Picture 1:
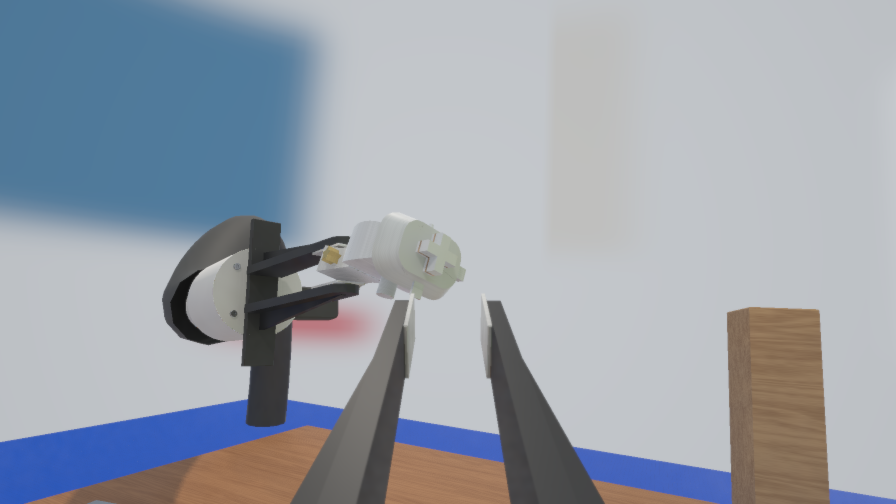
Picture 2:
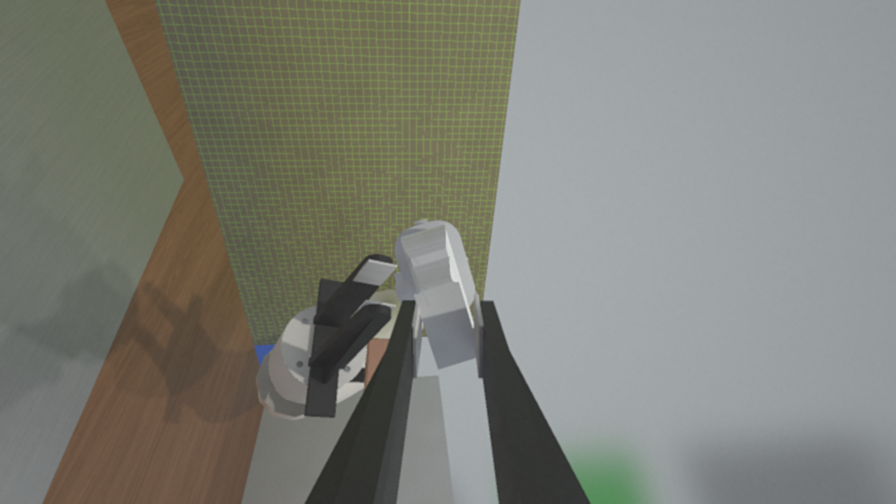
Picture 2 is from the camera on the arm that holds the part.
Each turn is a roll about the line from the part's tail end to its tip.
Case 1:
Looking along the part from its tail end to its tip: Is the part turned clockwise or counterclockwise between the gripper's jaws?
Counterclockwise

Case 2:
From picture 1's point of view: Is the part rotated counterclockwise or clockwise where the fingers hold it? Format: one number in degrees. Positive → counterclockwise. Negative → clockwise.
-16
